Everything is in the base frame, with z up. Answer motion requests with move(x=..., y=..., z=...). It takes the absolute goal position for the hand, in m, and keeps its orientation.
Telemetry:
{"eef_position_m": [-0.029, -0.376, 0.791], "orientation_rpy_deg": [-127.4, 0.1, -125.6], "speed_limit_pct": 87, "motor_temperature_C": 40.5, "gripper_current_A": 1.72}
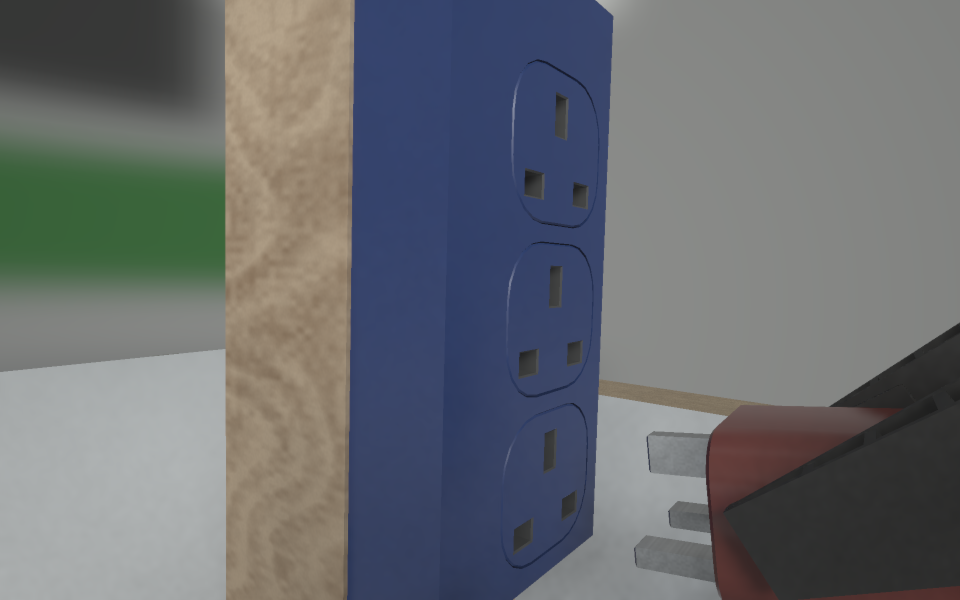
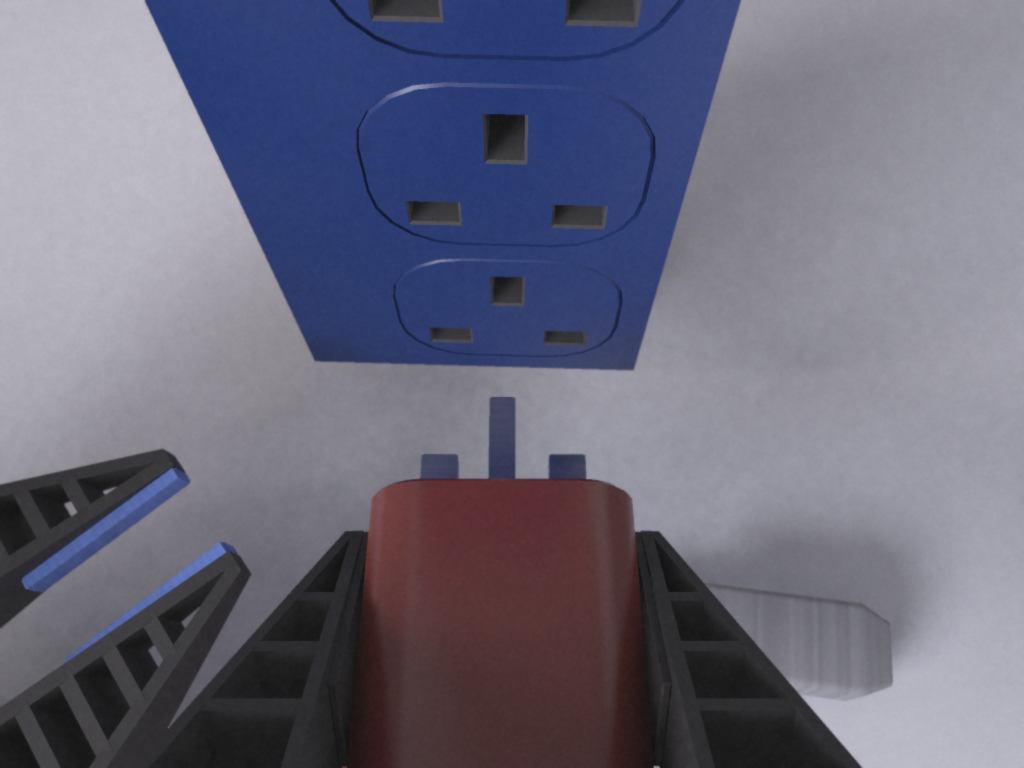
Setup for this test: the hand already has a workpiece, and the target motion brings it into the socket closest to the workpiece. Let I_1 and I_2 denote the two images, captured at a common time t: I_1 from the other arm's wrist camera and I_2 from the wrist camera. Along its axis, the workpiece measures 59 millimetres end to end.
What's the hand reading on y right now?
-0.376
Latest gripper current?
1.72 A
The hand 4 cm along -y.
move(x=-0.029, y=-0.416, z=0.791)
